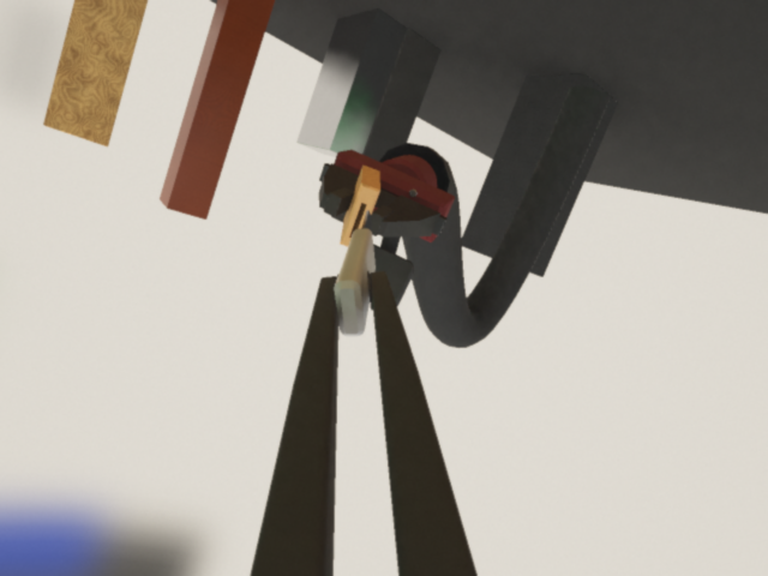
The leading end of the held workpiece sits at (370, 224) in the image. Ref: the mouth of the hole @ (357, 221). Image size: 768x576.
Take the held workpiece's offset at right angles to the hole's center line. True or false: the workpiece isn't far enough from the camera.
True

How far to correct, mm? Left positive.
7 mm

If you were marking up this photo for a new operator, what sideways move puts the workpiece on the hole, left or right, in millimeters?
Left, 7 mm

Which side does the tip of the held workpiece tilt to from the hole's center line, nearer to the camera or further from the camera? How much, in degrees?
1 degree further

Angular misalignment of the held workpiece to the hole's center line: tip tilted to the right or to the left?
right

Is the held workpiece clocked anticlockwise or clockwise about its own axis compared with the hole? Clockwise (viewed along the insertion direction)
anticlockwise

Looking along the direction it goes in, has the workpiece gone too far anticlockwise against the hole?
Yes
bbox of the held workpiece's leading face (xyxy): [369, 213, 372, 234]
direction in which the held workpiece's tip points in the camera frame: [0.03, -0.43, 0.90]
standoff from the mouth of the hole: 15 mm
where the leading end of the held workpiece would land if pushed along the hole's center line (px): (371, 215)
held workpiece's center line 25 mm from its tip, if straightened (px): (370, 241)
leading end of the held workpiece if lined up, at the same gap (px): (357, 230)
